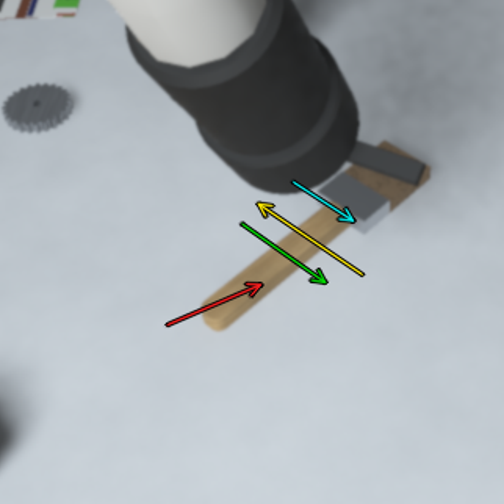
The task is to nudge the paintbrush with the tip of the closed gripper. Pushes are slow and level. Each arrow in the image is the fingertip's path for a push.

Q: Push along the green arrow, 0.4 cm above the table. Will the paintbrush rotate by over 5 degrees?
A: Yes
